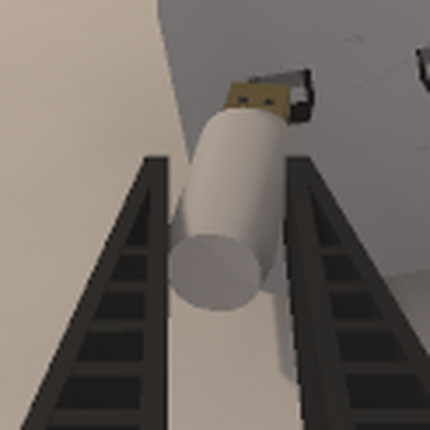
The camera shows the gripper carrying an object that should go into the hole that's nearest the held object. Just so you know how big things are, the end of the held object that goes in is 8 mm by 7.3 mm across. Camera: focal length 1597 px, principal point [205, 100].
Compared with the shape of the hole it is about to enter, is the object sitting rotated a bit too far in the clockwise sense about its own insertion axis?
Yes

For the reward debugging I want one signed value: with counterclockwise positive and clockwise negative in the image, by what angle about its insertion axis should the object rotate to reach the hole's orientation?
11°

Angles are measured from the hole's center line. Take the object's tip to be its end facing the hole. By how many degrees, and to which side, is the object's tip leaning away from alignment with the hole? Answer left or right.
10 degrees, right

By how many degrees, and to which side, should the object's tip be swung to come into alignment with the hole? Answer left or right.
10 degrees, left

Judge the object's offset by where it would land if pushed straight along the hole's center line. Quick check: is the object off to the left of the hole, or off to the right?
It's off to the left.

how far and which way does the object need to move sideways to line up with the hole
3.2 mm right
